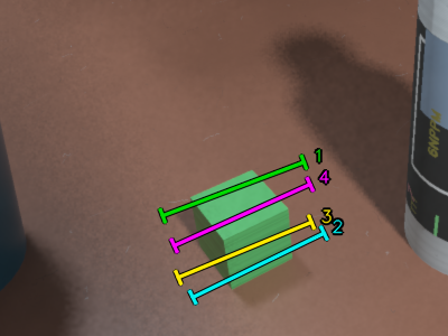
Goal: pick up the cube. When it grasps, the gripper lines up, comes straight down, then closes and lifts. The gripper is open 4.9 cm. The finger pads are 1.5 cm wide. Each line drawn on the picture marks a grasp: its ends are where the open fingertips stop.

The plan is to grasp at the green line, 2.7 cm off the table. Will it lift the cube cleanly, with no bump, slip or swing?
No
